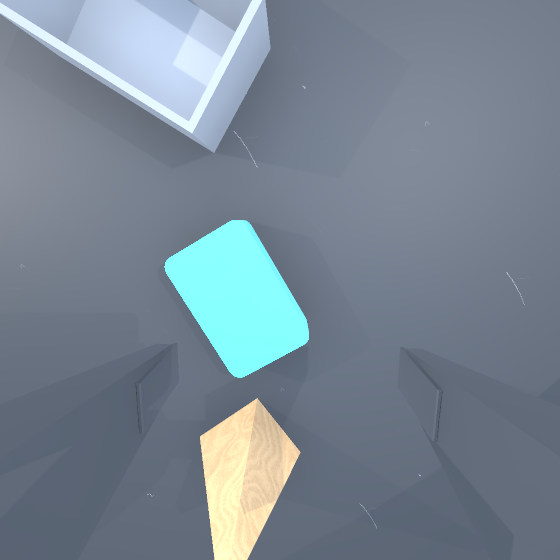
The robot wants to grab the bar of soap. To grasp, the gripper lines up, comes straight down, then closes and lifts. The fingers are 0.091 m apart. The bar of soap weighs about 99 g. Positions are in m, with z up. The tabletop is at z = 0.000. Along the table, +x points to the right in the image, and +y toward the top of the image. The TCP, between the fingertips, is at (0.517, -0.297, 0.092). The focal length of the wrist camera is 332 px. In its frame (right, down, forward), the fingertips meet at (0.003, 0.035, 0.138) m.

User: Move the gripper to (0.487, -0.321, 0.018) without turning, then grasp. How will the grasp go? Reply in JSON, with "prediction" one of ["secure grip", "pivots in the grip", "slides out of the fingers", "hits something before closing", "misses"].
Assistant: {"prediction": "slides out of the fingers"}

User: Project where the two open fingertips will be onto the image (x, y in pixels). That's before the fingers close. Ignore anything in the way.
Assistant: (172, 349) and (312, 351)

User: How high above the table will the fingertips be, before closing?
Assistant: 0.018 m
